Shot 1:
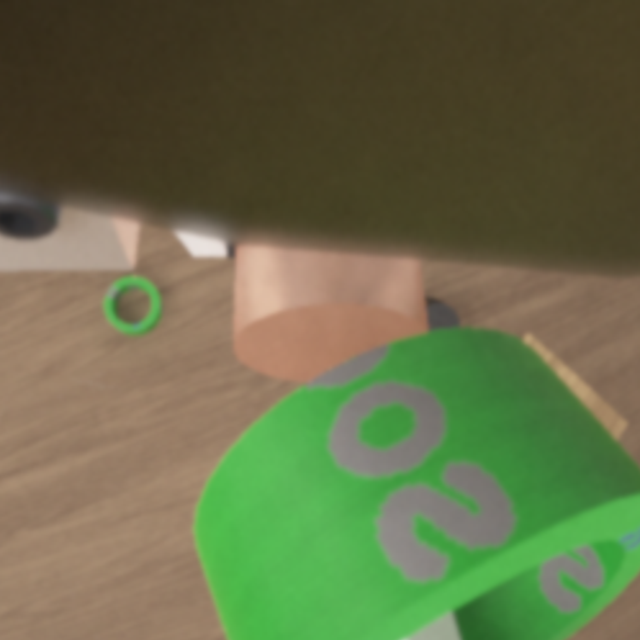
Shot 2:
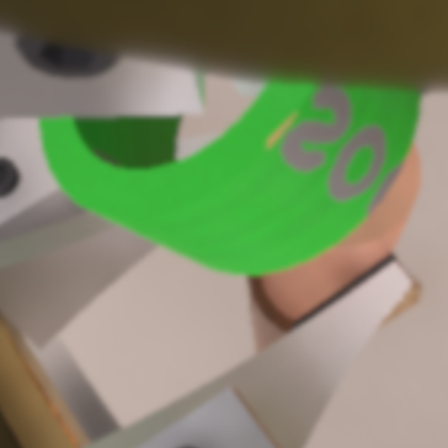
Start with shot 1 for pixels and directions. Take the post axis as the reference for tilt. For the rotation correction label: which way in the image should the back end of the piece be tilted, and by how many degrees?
Left, 22°
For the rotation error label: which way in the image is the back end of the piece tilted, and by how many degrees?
Right, 22°
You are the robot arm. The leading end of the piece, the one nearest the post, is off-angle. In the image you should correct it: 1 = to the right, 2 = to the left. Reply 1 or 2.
1
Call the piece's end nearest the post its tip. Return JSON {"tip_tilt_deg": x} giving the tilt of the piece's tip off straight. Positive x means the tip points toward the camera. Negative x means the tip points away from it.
{"tip_tilt_deg": -23}
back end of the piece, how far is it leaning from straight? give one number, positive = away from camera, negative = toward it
-23°
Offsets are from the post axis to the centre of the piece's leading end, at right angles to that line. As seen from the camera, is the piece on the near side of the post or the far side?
near
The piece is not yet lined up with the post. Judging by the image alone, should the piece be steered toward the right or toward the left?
Toward the left
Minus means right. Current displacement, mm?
-4.2 mm
